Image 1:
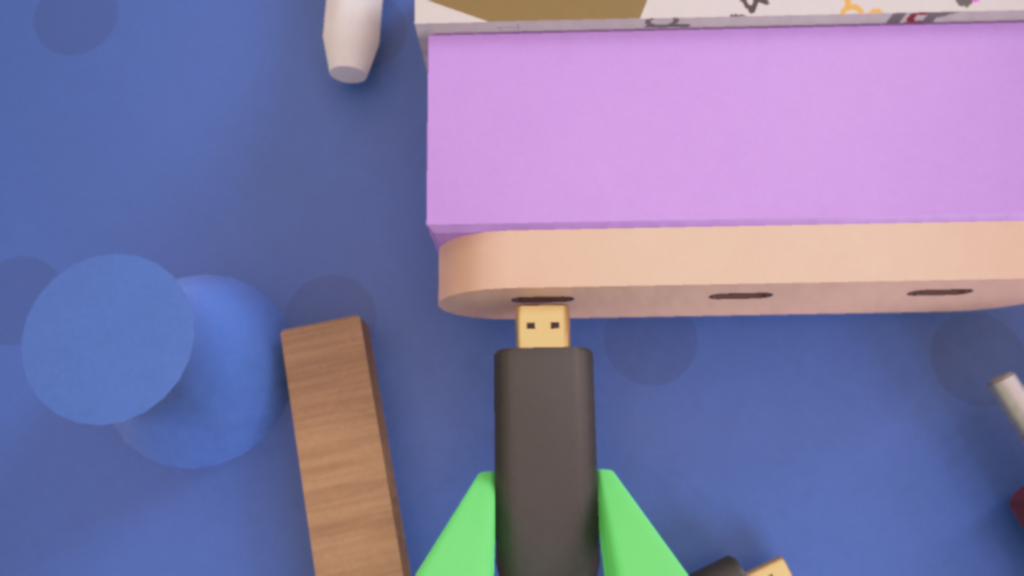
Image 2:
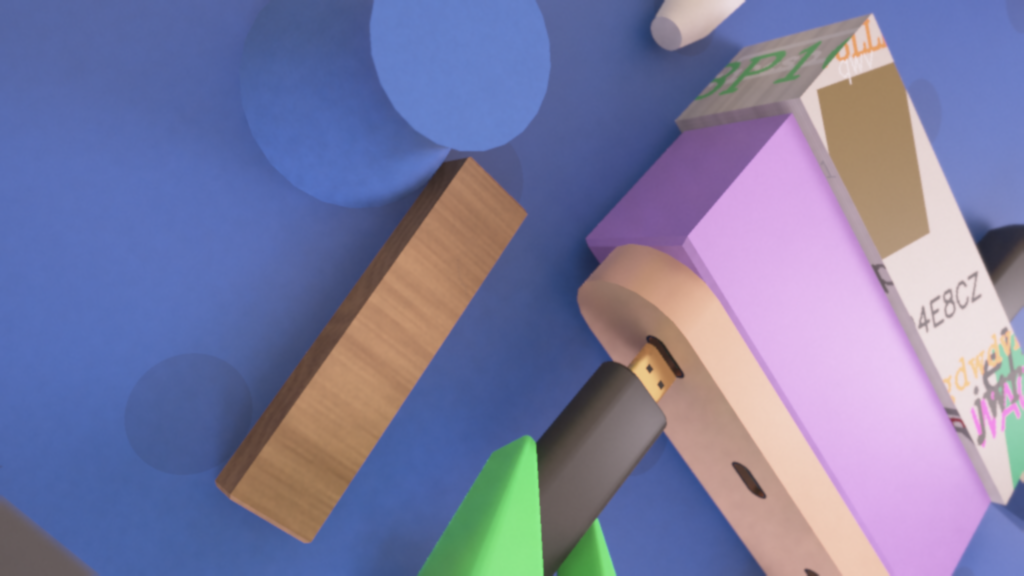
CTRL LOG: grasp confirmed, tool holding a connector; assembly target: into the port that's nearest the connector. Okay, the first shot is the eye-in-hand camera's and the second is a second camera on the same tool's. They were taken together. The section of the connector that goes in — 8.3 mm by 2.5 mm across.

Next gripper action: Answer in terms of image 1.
It's lined up and straight, so push it straight in.

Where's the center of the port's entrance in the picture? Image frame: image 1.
(542,299)

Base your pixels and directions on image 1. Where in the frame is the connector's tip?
(542,305)

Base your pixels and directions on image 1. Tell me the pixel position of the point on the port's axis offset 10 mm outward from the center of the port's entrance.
(544,363)

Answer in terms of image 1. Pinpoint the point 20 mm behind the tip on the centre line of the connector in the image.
(545,437)

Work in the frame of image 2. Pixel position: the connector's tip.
(661,361)

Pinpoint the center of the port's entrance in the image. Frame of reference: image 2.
(665,357)

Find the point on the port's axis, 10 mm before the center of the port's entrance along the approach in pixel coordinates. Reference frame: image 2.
(629,402)

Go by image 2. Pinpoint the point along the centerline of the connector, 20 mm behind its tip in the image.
(586,455)

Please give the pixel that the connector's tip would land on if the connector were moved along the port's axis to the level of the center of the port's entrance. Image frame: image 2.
(665,356)

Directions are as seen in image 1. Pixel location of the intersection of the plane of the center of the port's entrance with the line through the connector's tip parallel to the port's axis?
(542,299)
